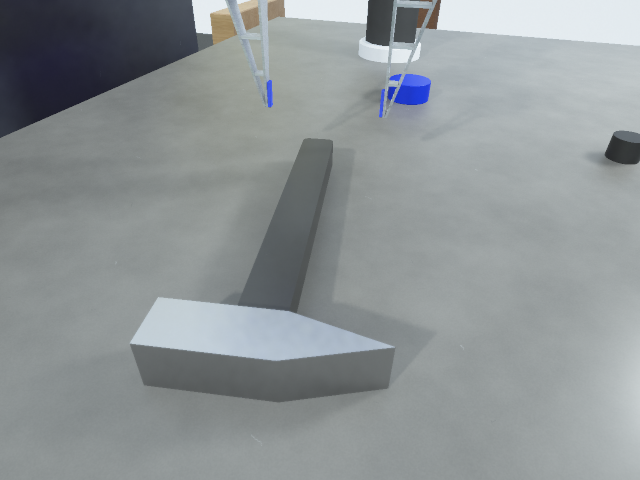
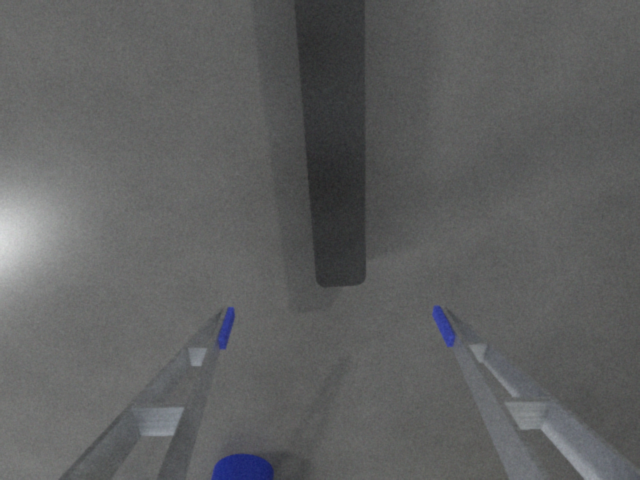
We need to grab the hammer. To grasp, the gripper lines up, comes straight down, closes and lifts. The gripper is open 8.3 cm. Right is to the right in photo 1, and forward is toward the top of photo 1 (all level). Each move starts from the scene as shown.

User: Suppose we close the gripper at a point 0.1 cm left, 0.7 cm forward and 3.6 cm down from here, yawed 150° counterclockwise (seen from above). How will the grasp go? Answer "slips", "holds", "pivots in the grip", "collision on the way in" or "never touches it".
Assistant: slips

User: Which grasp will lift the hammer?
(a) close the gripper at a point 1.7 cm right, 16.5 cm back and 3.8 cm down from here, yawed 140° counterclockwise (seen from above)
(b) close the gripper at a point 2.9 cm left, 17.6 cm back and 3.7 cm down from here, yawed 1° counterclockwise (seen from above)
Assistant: (b)

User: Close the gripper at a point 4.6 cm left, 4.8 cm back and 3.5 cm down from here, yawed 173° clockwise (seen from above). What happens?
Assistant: A finger hits the hammer on the way in.

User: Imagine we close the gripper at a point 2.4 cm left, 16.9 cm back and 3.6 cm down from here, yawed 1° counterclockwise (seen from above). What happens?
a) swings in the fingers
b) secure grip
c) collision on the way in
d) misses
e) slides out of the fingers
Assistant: b
